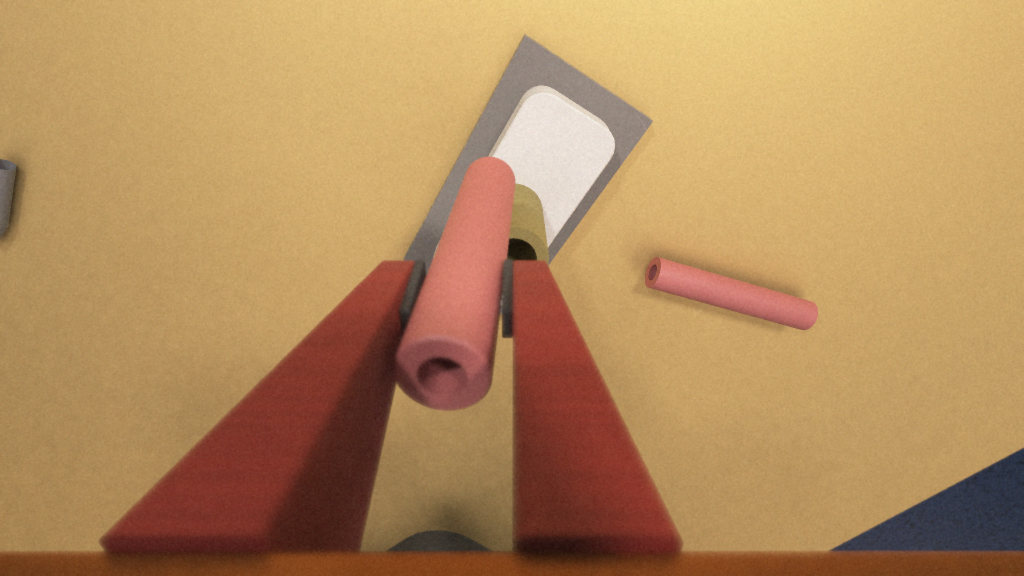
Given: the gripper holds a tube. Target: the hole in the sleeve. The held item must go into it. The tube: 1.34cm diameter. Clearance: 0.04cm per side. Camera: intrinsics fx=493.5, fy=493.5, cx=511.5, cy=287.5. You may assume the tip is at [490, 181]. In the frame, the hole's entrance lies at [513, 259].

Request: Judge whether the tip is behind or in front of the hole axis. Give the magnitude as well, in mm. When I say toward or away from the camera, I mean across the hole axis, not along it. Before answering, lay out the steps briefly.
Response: Tip at [490, 181], hole at [513, 259]
Gap along the axis ≈ 4.9 mm
Pushed straight in, it lands at [490, 175]
Its miss has a component of 82.9 px toward the viewer
Scale that way ≈ 3.23 px/mm
Offset = 82.9 / 3.23 = 25.7 mm
So: In front, 25.7 mm
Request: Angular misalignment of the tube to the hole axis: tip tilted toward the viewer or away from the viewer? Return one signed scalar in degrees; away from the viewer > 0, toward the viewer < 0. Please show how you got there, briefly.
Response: Tip at [490, 181]
50 mm back along its center line: [465, 280]
If it were straight, that would be at [479, 281]
The difference has a component of 0.2 px toward the viewer
At about 4.82 px/mm, that's 0.2 / 4.82 = 0.0 mm
Its back end leans asin(0.0 / 50) = 0° that way
So: 0
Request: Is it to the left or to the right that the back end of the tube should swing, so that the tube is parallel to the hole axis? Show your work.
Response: Tip at [490, 181]
50 mm back along its center line: [465, 280]
If it were straight, that would be at [479, 281]
The difference has a component of 13.6 px to the left
At about 5.67 px/mm, that's 13.6 / 5.67 = 2.4 mm
Its back end leans asin(2.4 / 50) = 3° that way, so its tip points to the right
So: Right
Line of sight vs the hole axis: 29 deg
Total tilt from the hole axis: 3 deg
